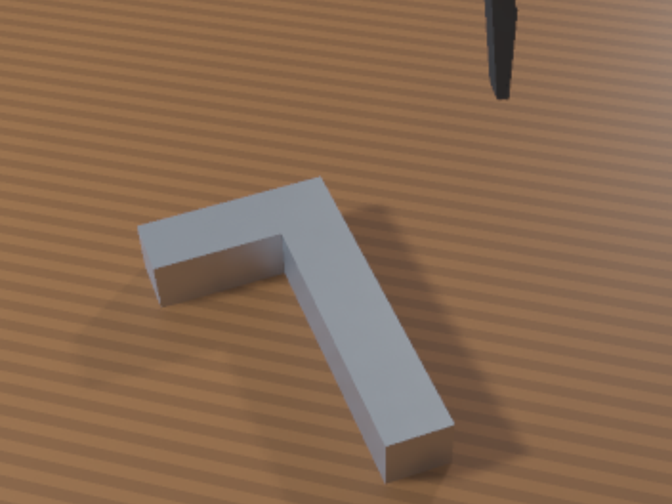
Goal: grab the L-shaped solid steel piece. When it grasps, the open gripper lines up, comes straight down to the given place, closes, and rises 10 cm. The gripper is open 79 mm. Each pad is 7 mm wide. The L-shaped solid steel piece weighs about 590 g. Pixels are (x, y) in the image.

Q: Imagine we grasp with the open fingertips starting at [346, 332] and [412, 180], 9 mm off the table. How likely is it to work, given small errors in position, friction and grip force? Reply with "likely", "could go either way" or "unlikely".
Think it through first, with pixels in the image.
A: Way in: a finger hits the L-shaped solid steel piece at [355, 315].
Answer: unlikely
